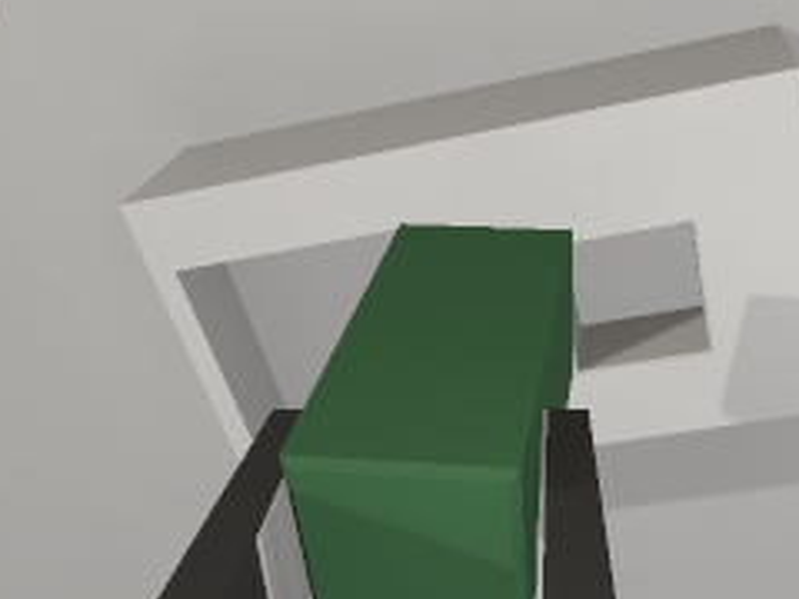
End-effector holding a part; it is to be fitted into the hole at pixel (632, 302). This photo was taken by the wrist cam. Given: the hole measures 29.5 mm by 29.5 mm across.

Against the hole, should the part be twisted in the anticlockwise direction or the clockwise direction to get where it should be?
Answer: anticlockwise
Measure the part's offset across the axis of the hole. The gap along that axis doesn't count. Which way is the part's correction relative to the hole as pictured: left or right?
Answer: Right
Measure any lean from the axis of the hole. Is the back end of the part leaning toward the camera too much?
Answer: No
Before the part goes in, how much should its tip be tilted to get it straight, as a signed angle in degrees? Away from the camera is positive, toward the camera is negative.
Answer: +4°
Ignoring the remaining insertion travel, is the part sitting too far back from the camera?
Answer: No.
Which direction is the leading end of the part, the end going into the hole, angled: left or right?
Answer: right
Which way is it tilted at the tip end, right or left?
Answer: right
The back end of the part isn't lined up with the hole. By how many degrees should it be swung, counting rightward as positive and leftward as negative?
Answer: +3°
